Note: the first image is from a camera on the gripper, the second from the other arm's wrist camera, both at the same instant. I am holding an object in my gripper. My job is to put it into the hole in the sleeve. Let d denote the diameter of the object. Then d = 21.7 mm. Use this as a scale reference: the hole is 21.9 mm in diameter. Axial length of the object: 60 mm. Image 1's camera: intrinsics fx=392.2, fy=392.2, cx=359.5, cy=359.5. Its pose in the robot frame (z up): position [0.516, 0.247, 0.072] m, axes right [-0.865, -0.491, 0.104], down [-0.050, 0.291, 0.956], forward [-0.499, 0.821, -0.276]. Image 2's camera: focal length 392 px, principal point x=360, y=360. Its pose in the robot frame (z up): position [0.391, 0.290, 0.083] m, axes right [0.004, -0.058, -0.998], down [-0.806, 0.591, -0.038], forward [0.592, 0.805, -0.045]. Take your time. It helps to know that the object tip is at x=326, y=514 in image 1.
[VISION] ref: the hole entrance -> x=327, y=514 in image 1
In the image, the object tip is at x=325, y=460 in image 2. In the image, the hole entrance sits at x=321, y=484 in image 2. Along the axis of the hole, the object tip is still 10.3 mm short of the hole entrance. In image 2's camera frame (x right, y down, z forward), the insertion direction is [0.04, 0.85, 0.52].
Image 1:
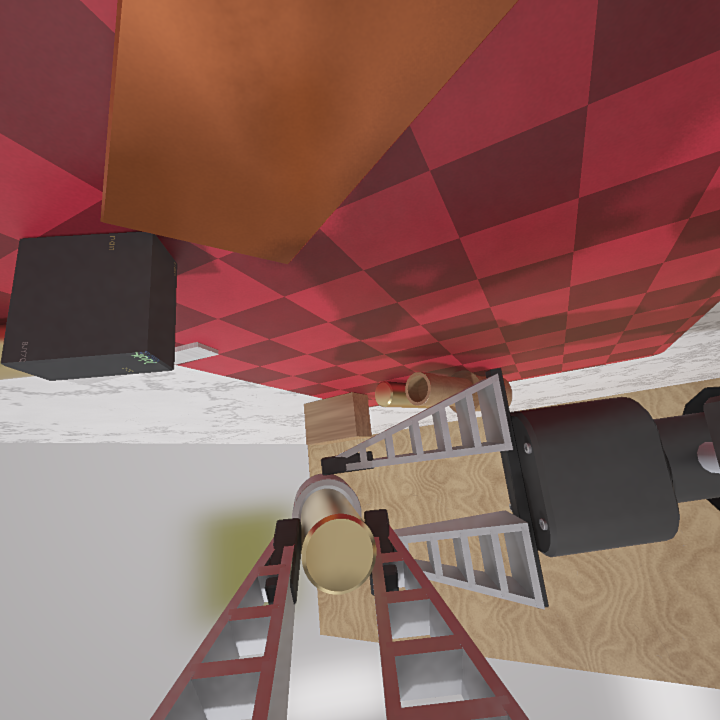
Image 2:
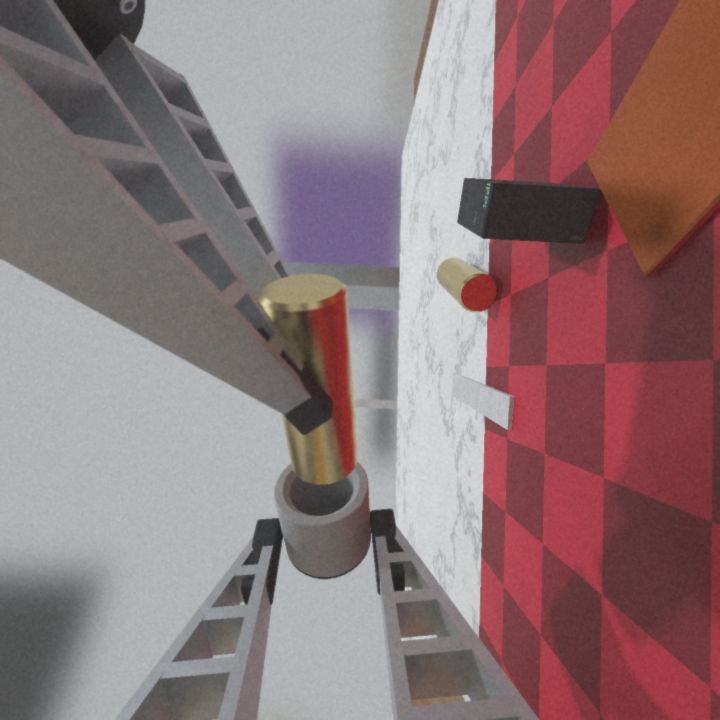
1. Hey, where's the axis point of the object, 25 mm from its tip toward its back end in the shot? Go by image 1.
x=330, y=527
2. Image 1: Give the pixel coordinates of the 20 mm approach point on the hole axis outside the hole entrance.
x=329, y=524
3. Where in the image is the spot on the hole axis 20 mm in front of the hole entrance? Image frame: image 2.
x=315, y=440
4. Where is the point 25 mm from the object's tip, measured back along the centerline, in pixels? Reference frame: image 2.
x=317, y=399
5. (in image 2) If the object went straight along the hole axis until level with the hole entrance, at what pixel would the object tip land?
x=327, y=482
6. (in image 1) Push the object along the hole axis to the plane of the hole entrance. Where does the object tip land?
x=325, y=510
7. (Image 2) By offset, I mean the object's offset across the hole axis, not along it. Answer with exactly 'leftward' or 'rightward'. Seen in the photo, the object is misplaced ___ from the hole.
rightward
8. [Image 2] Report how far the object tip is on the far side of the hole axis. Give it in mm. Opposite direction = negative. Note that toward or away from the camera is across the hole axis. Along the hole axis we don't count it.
0.4
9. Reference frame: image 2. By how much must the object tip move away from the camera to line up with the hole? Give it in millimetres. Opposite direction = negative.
-0.4
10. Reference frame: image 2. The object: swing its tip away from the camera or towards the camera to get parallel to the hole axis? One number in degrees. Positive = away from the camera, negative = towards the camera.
-1
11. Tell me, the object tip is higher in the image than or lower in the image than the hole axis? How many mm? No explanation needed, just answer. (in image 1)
2.1 mm higher
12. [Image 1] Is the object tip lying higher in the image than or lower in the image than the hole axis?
higher
